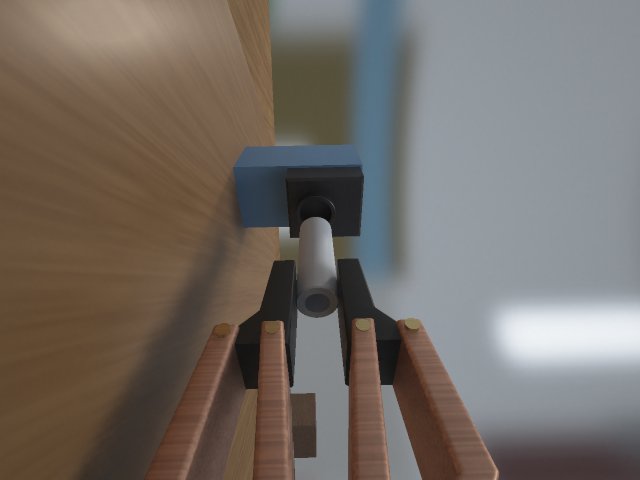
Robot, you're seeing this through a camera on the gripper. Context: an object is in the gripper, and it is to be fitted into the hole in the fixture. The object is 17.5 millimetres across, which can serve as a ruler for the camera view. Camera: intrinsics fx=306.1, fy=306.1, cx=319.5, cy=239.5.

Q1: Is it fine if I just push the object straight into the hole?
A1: Yes. It's lined up and straight, so push it straight in.

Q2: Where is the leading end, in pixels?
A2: (315, 230)

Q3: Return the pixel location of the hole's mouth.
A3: (315, 214)

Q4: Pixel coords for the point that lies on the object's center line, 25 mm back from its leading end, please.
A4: (316, 257)

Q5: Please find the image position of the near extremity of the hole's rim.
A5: (315, 199)

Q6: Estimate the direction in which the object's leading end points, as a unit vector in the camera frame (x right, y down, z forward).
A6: [-0.02, -0.54, 0.84]

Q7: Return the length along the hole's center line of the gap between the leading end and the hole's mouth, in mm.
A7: 19.8 mm

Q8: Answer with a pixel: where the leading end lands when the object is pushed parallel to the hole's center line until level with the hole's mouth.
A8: (315, 214)
